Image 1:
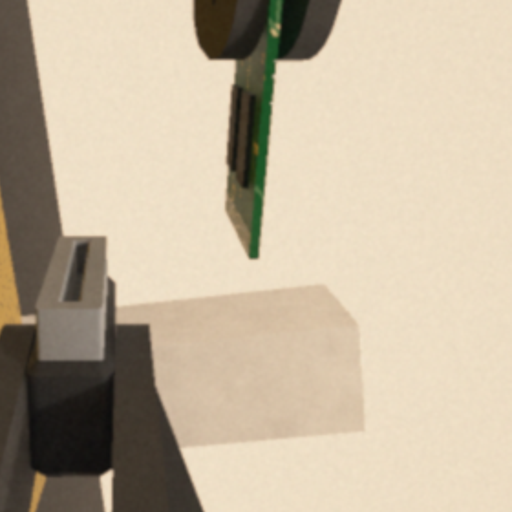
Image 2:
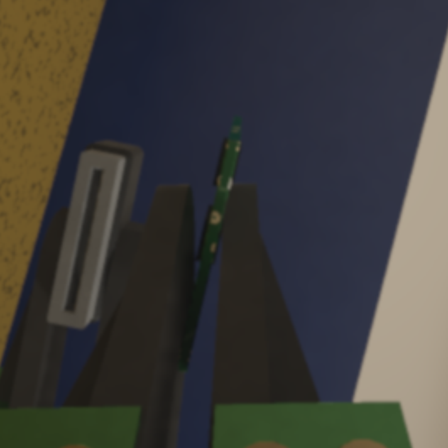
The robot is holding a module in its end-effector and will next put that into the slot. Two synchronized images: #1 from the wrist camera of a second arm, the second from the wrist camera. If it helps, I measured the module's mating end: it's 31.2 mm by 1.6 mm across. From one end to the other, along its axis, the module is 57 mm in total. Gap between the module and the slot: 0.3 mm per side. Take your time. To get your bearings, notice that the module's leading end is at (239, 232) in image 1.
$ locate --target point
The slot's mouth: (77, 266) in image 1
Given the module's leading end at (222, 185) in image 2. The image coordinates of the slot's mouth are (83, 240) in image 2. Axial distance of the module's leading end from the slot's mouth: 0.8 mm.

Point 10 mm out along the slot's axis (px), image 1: (75, 200)
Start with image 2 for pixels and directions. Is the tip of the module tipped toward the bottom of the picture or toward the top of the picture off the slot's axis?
Up
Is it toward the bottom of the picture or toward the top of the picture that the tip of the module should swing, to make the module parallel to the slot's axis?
Down
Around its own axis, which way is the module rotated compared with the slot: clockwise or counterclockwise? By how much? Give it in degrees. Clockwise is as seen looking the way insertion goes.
1° clockwise
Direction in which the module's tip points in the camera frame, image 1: [-0.02, 0.95, 0.32]
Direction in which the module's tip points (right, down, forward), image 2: [-0.02, -0.04, 1.00]
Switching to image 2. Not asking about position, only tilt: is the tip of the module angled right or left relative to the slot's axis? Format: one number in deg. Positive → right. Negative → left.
-1
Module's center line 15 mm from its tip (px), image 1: (246, 146)
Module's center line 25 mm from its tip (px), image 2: (217, 208)
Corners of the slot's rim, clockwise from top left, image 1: (75, 240), (88, 240), (78, 300), (61, 300)
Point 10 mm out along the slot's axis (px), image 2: (70, 250)
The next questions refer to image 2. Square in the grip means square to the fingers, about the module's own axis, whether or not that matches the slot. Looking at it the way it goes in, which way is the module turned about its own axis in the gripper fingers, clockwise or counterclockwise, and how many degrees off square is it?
14° clockwise
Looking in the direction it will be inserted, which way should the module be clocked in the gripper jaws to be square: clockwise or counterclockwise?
Counterclockwise
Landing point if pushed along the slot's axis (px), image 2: (222, 185)
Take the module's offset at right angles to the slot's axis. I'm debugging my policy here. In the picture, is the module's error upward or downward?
Upward
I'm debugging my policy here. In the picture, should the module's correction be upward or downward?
Downward
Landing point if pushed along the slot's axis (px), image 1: (239, 236)
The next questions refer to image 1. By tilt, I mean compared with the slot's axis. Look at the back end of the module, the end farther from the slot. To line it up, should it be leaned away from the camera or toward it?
Away
